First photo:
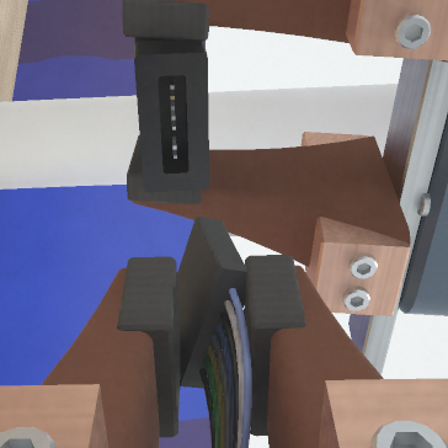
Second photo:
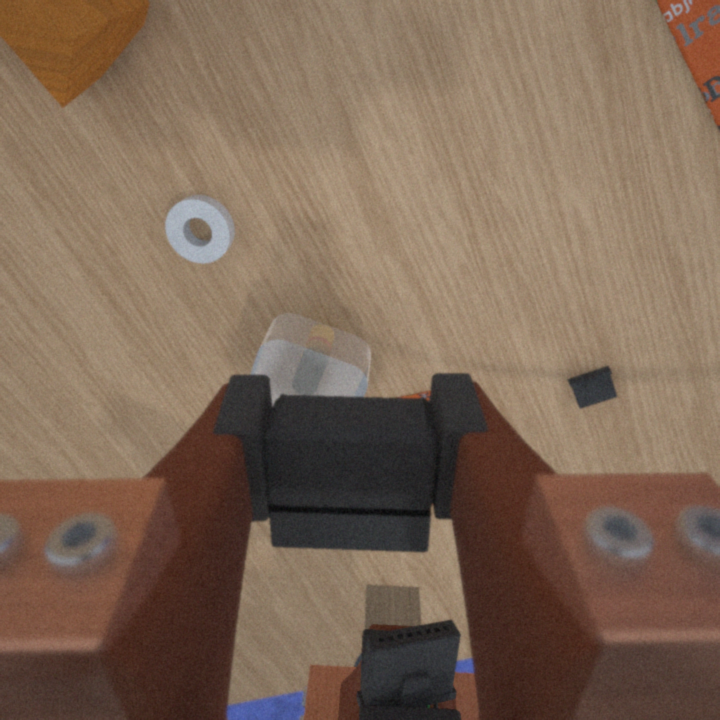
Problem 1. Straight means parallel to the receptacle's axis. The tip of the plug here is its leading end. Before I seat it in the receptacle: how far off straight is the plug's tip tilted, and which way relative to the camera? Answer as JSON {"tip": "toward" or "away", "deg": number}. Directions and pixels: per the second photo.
{"tip": "away", "deg": 9}

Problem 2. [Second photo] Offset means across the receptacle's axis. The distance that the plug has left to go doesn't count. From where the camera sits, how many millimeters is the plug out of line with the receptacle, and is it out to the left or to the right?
13 mm, to the right

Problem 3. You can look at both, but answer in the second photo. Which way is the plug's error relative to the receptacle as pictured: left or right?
Right

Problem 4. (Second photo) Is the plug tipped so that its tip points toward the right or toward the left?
Its tip points toward the right.

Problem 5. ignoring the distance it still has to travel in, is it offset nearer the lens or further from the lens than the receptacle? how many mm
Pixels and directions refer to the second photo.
nearer the lens, 1 mm
